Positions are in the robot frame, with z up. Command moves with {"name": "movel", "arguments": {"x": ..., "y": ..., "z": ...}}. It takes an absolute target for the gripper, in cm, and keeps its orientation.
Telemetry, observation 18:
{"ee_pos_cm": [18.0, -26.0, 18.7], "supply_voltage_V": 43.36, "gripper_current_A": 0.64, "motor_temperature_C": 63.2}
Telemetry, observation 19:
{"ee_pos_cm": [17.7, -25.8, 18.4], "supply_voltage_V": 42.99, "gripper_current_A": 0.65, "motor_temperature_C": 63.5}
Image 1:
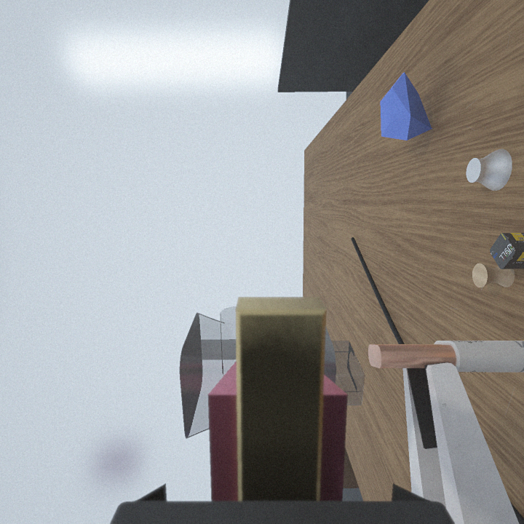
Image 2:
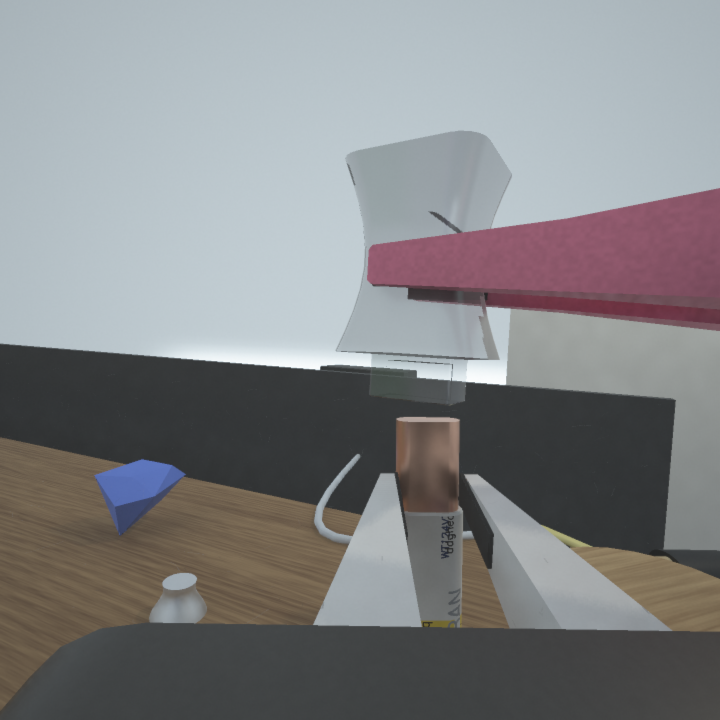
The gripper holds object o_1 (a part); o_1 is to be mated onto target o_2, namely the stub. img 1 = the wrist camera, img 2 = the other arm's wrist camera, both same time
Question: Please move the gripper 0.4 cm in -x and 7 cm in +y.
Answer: {"name": "movel", "arguments": {"x": 17.3, "y": -18.8, "z": 18.4}}
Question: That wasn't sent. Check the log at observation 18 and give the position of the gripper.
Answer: [18.0, -26.0, 18.7]
